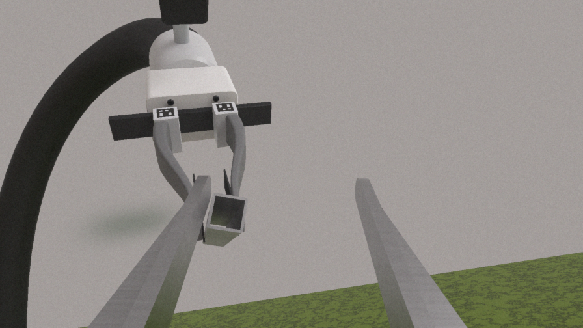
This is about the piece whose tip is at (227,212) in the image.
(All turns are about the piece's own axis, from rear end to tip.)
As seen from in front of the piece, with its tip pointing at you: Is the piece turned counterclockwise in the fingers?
no
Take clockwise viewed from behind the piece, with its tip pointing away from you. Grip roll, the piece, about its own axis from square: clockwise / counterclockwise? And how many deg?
counterclockwise, 20°
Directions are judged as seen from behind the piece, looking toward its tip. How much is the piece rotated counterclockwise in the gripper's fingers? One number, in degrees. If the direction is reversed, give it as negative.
20
